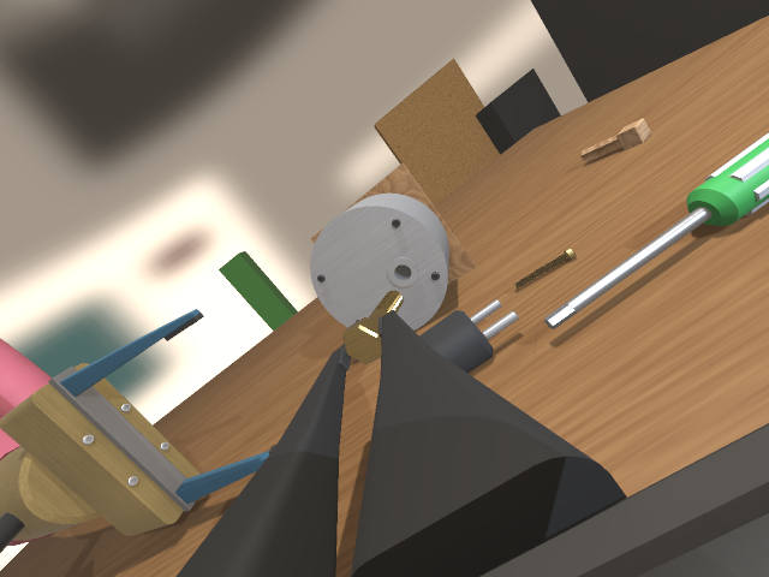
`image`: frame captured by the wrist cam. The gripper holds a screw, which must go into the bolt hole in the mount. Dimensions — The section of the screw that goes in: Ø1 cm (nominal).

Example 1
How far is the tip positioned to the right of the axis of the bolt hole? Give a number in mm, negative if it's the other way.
0.8
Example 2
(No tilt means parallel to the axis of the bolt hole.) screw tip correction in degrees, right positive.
-6
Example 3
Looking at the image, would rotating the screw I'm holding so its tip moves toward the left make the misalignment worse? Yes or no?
No
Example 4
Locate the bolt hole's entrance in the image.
[402, 272]
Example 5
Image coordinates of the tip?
[394, 298]
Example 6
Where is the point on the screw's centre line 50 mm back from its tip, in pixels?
[361, 345]
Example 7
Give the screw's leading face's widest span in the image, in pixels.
18 px
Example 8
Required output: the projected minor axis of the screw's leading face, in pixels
16 px
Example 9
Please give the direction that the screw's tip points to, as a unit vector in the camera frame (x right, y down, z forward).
[0.32, -0.34, 0.88]
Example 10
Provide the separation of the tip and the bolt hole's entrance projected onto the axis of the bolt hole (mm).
40.5 mm
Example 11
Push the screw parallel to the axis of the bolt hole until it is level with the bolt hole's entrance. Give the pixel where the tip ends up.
[404, 271]
